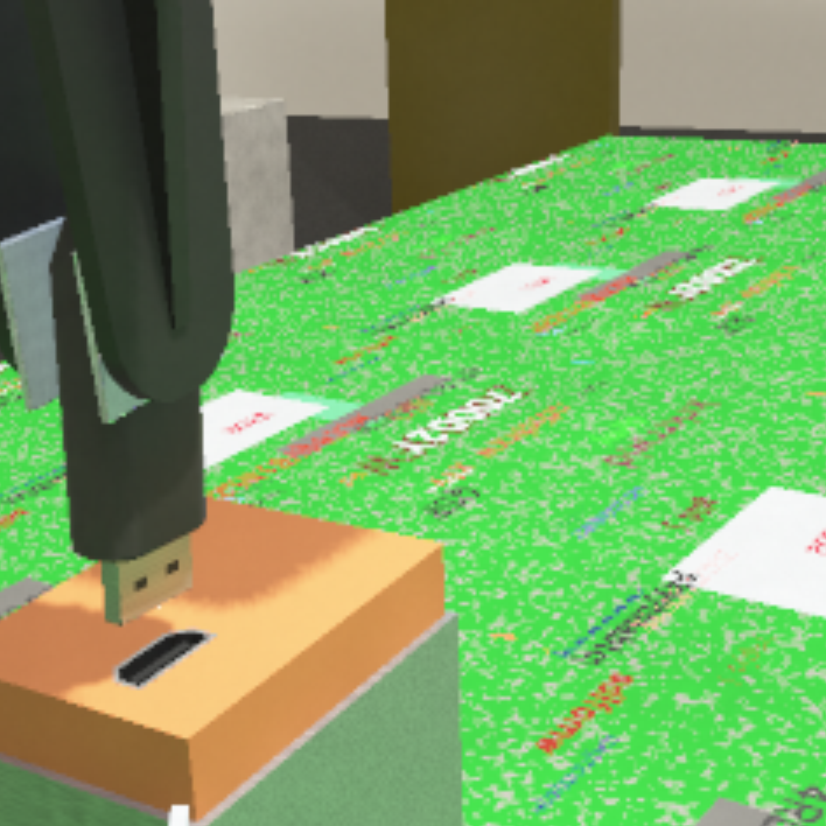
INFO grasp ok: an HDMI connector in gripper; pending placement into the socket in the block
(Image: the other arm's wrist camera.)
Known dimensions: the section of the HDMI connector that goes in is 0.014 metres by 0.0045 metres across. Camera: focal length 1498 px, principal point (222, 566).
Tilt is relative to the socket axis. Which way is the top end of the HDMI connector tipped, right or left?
It's tipped right.

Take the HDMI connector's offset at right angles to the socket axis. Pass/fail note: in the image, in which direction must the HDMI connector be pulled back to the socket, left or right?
Right

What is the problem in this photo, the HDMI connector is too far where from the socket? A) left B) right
A
